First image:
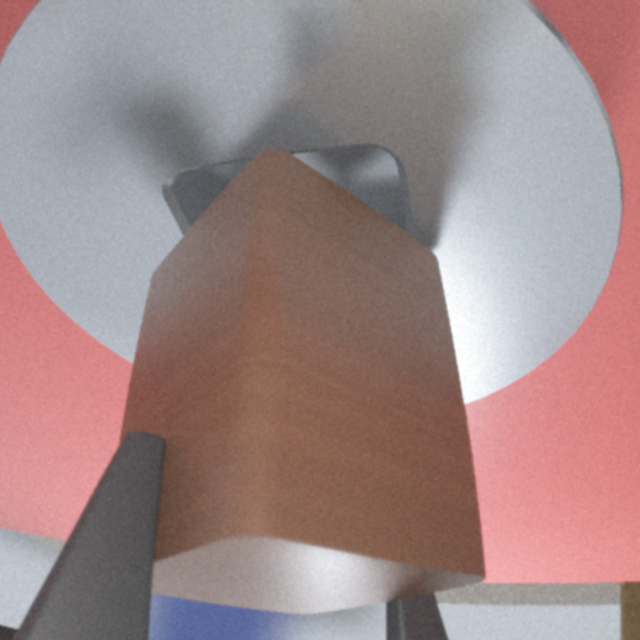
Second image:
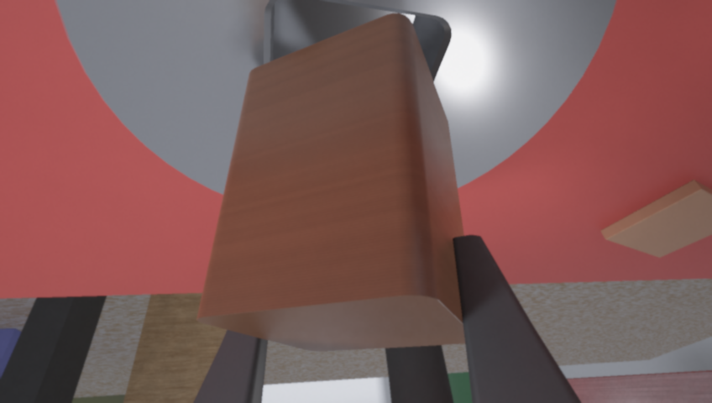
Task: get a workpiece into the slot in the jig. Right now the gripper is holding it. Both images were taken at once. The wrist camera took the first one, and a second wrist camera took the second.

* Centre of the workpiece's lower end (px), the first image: [291, 269]
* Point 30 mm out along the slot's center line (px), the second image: [356, 146]
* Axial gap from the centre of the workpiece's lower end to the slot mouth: 9 mm
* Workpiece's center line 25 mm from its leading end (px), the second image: [354, 162]
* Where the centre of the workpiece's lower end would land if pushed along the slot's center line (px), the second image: [353, 88]
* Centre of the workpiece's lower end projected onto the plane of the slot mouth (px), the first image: [297, 246]
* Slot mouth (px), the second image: [349, 88]

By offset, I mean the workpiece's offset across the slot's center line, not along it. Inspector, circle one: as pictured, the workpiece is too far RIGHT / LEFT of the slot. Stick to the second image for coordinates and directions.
Right

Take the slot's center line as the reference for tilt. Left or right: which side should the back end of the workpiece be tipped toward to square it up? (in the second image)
Right

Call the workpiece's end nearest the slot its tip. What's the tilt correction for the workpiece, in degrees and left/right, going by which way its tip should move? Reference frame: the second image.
6° left
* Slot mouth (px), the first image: [299, 251]
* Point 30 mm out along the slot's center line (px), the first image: [277, 339]
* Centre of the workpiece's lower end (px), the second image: [355, 104]

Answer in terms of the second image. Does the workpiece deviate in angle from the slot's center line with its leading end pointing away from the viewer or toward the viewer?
Toward

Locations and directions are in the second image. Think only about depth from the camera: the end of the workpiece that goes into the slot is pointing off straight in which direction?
Toward the camera
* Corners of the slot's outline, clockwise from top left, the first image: [161, 179], [393, 149], [418, 319], [235, 324]
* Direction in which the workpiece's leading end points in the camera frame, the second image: [0.01, -0.87, 0.49]
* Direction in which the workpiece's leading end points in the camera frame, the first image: [0.01, -0.87, 0.49]

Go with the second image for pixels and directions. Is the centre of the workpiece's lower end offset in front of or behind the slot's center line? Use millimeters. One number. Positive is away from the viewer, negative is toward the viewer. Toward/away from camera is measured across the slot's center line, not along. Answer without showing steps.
0
